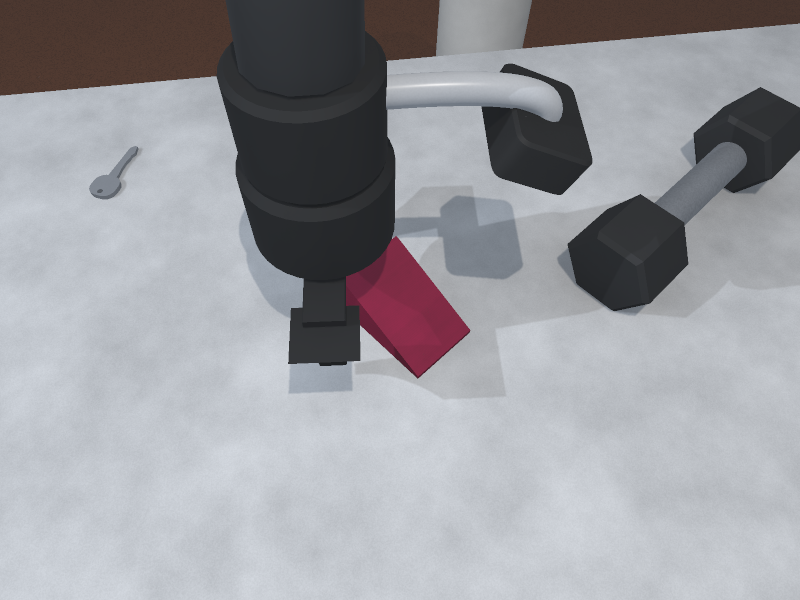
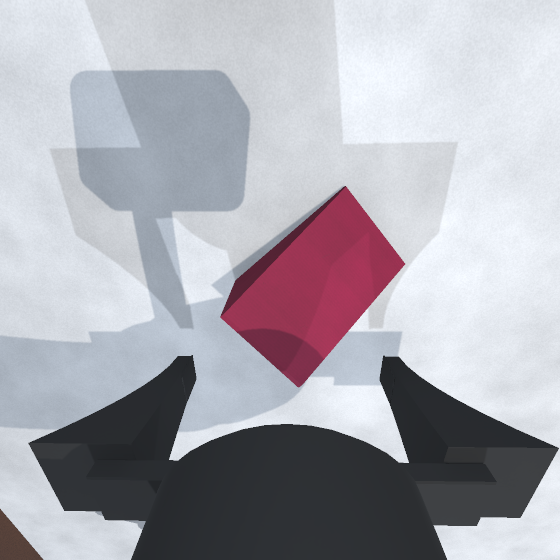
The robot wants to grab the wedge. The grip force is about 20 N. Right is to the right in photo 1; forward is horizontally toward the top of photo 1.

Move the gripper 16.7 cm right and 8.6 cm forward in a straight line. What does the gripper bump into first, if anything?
The wedge
